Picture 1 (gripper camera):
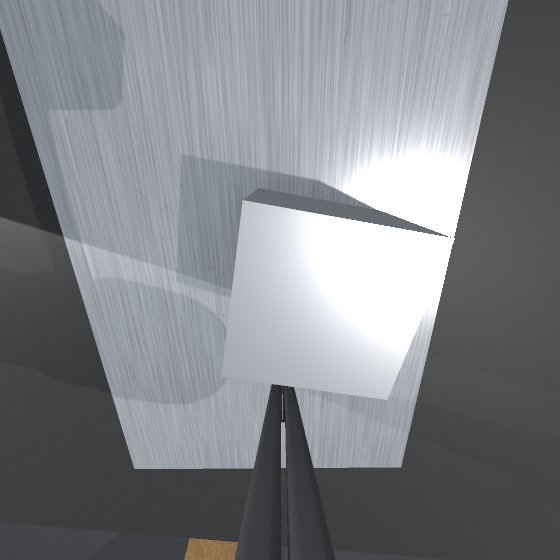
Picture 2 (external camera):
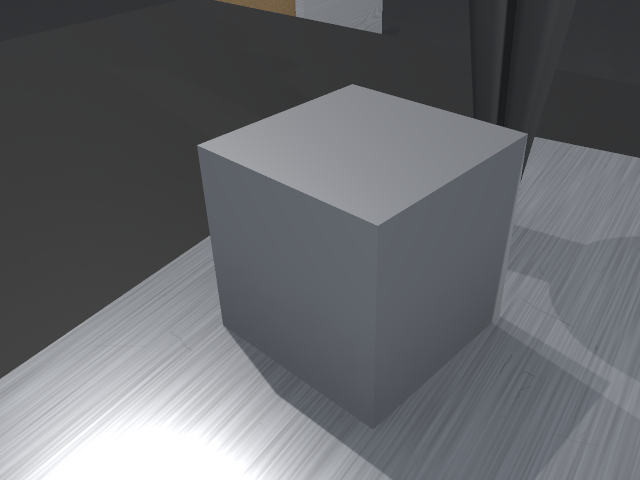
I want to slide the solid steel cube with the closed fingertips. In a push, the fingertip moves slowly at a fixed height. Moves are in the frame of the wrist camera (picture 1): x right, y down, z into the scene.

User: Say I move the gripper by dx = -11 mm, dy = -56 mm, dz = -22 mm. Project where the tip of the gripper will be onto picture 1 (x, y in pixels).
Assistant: (262, 295)

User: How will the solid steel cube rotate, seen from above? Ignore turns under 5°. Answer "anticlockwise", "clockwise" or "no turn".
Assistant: clockwise

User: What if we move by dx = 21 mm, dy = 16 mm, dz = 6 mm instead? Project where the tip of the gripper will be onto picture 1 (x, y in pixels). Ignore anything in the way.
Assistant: (314, 404)
